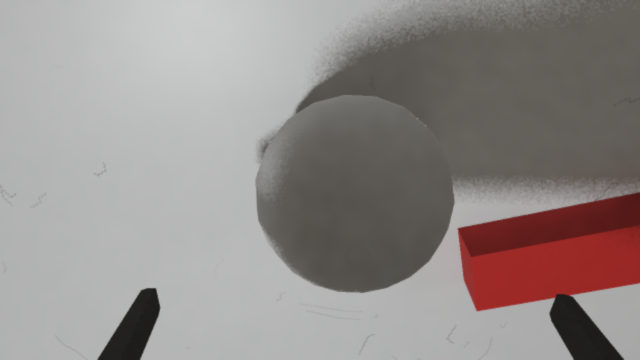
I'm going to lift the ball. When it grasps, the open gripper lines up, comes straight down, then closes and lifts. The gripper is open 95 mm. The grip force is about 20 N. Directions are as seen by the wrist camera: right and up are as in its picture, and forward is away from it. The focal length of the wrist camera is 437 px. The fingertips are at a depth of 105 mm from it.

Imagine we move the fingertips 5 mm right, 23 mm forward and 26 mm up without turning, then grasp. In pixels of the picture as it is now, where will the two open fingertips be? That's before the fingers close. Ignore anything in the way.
(203, 187) and (528, 192)

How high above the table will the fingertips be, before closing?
32 mm

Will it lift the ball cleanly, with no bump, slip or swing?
Yes.

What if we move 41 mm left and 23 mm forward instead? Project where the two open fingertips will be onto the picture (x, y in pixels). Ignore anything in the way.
(47, 276) and (371, 281)
